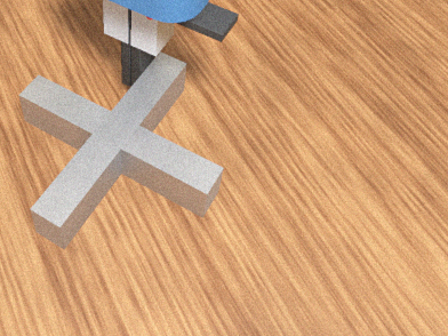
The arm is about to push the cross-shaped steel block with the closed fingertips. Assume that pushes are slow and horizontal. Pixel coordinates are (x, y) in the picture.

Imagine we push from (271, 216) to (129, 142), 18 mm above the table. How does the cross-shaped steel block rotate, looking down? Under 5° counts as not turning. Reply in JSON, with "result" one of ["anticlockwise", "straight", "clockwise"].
{"result": "straight"}

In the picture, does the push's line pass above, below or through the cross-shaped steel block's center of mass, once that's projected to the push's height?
Through it

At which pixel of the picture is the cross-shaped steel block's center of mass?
(116, 142)

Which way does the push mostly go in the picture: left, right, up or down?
left
